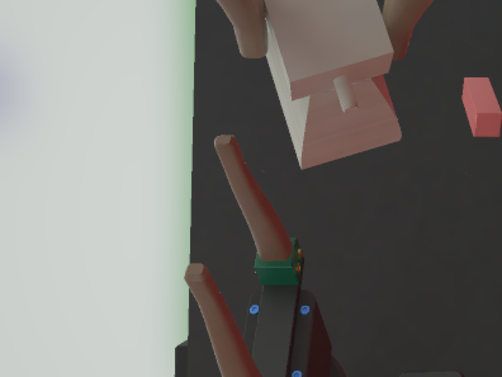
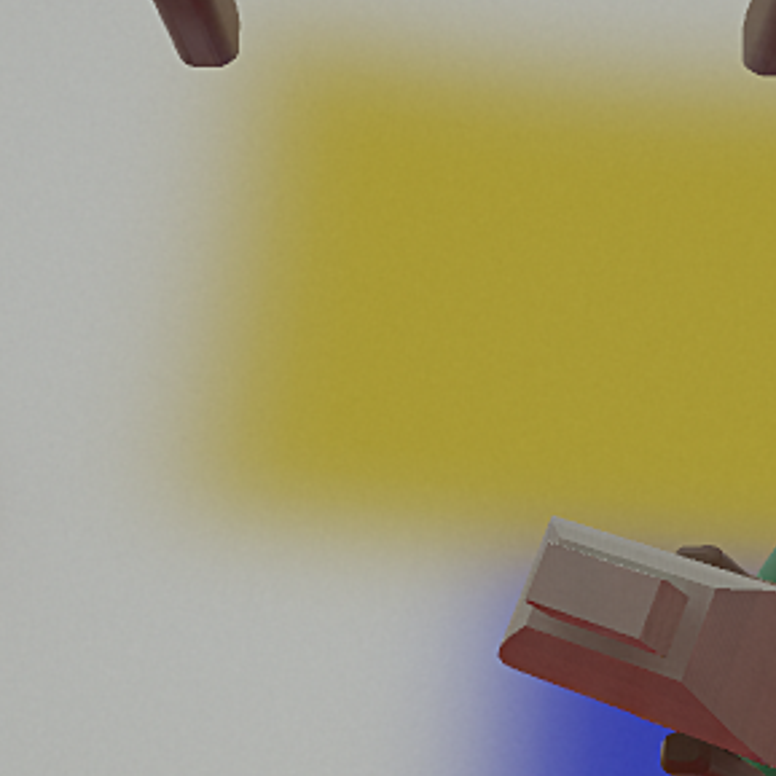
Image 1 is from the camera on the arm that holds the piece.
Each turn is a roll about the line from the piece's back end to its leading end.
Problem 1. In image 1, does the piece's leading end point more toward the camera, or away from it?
Away
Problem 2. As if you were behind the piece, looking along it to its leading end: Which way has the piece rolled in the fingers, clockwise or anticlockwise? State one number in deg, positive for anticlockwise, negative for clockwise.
+18
